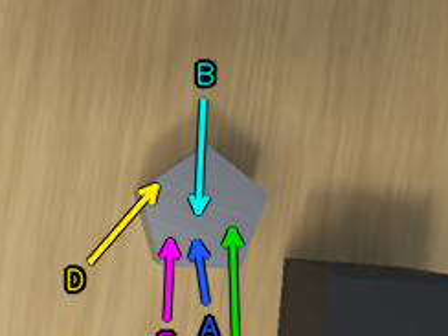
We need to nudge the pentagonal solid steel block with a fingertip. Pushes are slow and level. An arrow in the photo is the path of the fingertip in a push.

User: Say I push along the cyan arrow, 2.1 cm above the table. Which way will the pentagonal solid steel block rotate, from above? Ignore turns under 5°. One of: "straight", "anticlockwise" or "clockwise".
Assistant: straight
